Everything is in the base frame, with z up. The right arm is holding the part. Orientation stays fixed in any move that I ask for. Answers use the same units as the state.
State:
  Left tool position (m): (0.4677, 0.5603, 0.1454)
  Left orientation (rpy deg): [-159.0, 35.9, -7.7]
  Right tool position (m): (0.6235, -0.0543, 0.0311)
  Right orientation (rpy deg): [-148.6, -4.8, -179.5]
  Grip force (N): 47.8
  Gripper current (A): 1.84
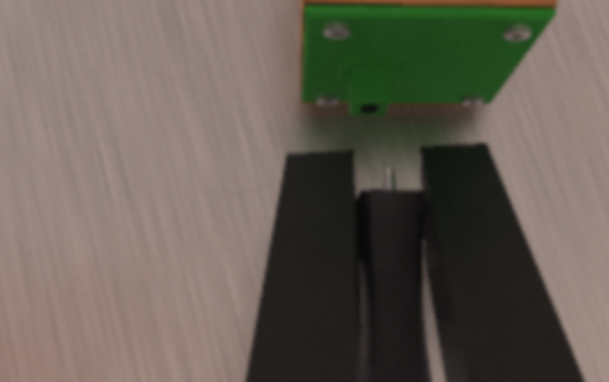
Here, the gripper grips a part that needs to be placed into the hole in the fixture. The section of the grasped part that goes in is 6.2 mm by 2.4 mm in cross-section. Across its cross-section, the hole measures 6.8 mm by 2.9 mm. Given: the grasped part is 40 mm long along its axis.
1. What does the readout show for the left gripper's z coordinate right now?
0.1454 m
